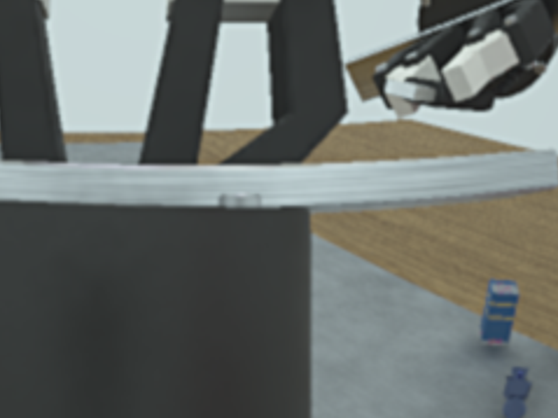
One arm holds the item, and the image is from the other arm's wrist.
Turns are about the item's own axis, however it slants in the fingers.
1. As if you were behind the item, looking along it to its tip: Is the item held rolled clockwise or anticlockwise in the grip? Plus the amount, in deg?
anticlockwise, 26.2°
